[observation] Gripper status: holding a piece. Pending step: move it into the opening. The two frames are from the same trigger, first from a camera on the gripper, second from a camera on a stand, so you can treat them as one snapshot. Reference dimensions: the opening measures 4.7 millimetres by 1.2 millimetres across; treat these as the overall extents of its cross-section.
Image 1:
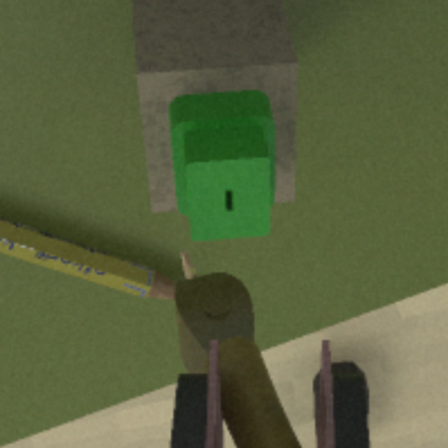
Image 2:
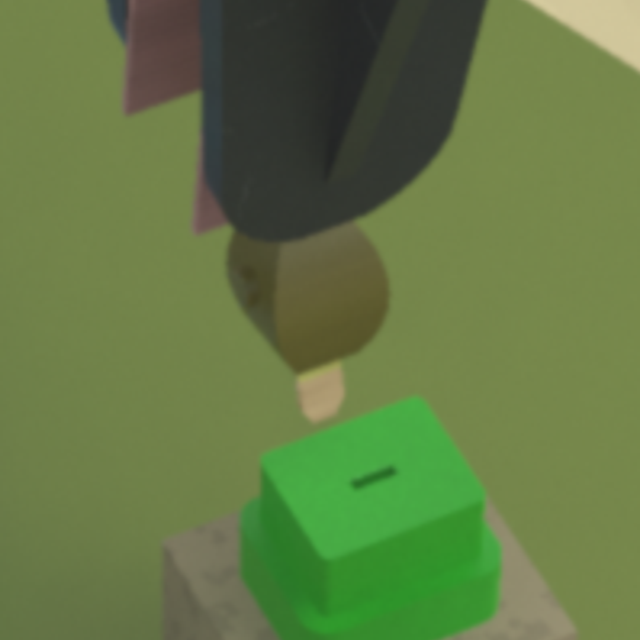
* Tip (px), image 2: (323, 417)
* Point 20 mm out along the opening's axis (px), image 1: (241, 279)

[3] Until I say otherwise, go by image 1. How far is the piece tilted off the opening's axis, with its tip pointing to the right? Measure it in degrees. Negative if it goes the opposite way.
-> -13

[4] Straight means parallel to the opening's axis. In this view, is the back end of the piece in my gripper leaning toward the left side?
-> No
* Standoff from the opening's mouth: 24.5 mm
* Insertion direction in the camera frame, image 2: [-0.05, 0.60, 0.80]
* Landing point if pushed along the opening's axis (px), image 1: (173, 156)
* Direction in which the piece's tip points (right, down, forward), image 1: [-0.34, -0.70, 0.63]

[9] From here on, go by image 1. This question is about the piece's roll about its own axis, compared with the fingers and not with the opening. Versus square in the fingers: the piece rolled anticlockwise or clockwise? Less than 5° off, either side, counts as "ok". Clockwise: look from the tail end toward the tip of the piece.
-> ok

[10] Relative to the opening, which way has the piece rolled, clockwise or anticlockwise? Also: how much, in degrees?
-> 0°

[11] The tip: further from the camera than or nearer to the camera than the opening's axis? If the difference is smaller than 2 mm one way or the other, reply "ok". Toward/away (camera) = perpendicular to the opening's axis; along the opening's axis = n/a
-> Nearer
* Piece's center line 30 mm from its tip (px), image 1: (247, 400)
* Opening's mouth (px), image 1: (229, 200)
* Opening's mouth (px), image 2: (372, 476)
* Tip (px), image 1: (182, 256)
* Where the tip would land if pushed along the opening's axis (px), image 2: (318, 581)

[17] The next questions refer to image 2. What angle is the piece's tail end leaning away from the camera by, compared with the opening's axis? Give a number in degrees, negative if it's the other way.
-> 11

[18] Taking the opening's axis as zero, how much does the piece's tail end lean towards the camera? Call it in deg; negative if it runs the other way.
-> -11
